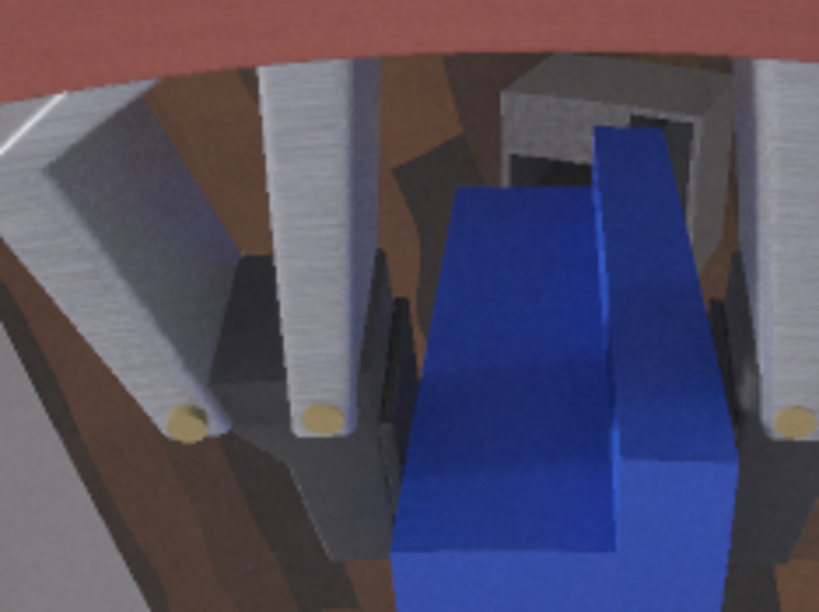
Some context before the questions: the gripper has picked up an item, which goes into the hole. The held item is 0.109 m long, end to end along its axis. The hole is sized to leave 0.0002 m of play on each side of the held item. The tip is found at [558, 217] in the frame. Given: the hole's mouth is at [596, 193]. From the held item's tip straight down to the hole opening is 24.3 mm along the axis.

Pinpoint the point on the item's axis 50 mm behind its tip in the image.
[559, 341]
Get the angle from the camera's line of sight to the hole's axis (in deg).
26 deg
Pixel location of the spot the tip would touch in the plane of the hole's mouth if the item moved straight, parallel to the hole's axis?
[597, 175]
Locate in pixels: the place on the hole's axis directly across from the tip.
[558, 236]
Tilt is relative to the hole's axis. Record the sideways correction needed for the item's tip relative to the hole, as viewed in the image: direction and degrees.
Right, 18°
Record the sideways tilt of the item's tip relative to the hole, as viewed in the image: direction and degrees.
Left, 18°
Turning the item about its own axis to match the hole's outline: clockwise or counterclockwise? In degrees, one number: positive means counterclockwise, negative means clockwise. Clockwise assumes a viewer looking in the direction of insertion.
-2
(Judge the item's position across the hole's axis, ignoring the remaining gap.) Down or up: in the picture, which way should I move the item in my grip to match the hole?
down
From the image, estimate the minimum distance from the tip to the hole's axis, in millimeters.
4.1 mm
